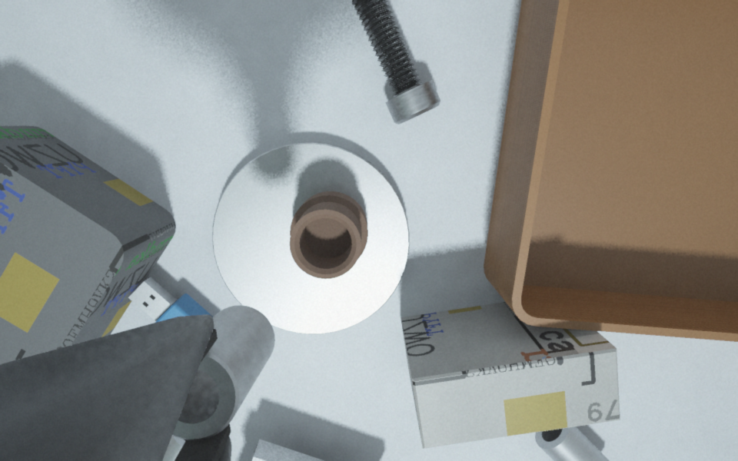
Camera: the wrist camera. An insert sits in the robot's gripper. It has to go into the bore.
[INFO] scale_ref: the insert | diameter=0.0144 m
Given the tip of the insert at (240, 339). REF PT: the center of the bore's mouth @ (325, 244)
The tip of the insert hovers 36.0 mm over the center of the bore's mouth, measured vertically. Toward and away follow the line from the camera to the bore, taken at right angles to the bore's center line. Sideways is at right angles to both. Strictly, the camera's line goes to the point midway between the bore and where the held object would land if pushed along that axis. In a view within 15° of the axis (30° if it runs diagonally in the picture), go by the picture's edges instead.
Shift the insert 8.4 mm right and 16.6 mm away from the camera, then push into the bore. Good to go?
No. That move goes the wrong way. Swing the insert's tail end 4 degrees right and 6 degrees away from the camera, pivoting on its tip. Move the insert 8.4 mm right and 16.6 mm toward the camera. Then slide it straight in.
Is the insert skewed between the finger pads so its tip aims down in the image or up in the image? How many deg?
Down, 7 degrees
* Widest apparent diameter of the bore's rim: 53 px
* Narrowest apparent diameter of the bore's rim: 51 px
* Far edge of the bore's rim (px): (314, 267)
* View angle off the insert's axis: 23 degrees
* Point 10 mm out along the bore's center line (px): (322, 254)
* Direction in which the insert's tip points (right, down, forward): [0.00, -0.09, 1.00]
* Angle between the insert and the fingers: 7 degrees
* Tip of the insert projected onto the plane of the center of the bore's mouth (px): (273, 283)
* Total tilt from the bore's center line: 7 degrees
